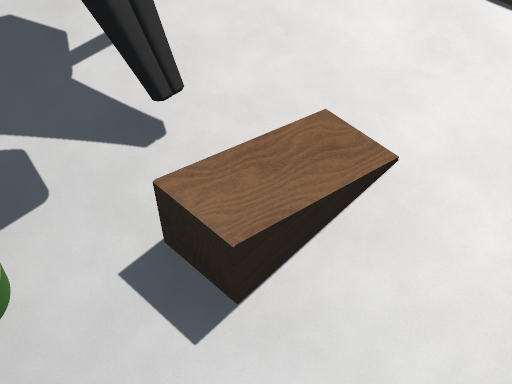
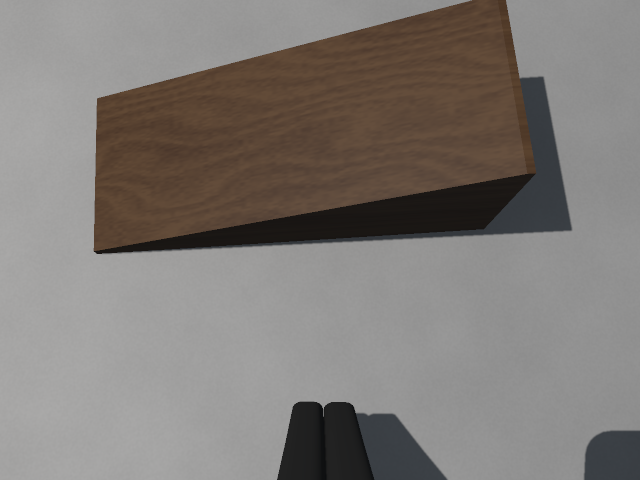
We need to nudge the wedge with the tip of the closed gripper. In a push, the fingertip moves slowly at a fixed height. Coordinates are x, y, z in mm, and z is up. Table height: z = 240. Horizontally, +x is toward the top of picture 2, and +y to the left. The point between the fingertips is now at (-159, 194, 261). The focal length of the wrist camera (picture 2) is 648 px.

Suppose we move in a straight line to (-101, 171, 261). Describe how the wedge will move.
It slides, and turns counterclockwise by about 10° (seen from above).

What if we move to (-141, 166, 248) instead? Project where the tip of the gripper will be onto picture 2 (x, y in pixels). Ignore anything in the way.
(429, 348)

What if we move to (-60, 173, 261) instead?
(399, 38)

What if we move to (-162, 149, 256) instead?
(512, 433)

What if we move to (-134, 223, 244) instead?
(211, 321)

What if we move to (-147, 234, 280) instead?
(130, 356)

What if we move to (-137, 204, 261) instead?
(280, 324)
